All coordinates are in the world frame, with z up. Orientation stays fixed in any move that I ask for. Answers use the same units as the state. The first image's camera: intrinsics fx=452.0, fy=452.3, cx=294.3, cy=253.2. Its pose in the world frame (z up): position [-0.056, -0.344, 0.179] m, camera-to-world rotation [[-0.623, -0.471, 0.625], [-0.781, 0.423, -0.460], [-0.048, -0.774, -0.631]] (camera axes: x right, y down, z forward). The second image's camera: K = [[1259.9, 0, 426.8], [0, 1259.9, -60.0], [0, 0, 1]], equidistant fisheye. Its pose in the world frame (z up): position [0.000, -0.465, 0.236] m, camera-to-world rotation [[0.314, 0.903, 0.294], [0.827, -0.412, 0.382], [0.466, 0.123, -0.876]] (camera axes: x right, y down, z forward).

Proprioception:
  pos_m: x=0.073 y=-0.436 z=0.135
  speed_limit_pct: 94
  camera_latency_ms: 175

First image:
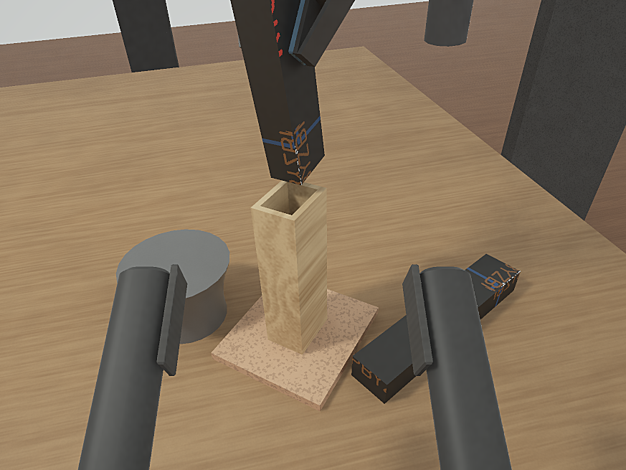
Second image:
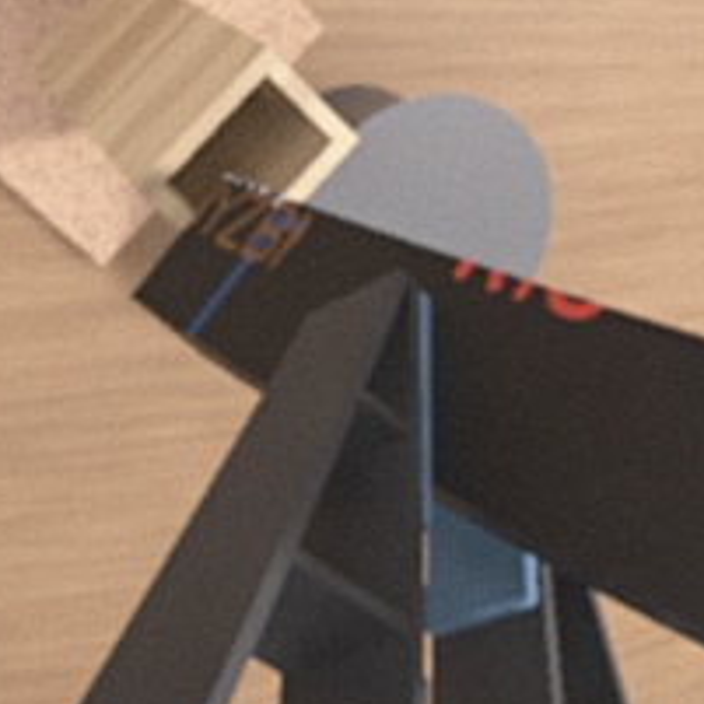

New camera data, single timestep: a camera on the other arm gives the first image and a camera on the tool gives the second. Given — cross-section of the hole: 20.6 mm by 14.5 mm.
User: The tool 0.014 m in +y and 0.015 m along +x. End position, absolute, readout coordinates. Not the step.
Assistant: x=0.088 y=-0.422 z=0.135
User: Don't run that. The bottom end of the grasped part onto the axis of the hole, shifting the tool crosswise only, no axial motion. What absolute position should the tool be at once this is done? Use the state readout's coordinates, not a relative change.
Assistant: x=0.065 y=-0.425 z=0.135
